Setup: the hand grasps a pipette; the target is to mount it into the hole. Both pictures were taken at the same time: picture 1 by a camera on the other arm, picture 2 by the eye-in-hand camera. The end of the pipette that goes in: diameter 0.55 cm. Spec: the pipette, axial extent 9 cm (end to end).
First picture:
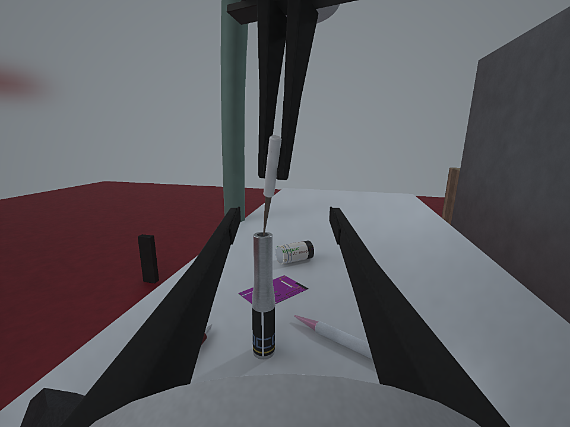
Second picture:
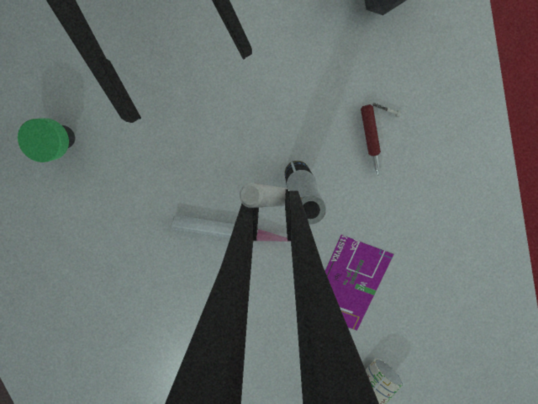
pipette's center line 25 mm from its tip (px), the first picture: [266, 212]
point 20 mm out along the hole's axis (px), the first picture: [262, 213]
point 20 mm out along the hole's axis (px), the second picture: [314, 220]
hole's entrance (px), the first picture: [262, 234]
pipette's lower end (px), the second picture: [301, 198]
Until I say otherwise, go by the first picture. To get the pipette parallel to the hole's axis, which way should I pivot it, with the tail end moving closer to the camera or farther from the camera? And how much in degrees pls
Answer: 20.3° farther
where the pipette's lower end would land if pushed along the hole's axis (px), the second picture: [301, 197]
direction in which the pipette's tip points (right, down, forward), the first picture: [-0.14, 0.81, 0.56]
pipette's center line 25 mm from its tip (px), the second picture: [291, 197]
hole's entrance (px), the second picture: [310, 210]
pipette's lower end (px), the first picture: [263, 235]
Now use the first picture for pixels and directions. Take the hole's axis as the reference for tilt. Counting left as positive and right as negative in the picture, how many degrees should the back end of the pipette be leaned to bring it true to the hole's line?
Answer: 5.7°
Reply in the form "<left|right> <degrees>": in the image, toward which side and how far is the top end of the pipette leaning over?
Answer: right 5.7
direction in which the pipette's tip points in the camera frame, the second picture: [0.27, 0.01, 0.96]
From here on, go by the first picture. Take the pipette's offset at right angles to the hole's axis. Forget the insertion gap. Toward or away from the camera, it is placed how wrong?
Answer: Too much toward the camera
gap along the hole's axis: 2.5 mm
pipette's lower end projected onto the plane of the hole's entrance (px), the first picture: [263, 238]
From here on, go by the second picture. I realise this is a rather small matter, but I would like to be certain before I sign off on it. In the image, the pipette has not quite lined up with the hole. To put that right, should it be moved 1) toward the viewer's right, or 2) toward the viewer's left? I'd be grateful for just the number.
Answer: 1
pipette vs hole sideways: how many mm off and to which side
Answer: 2.8 mm, left
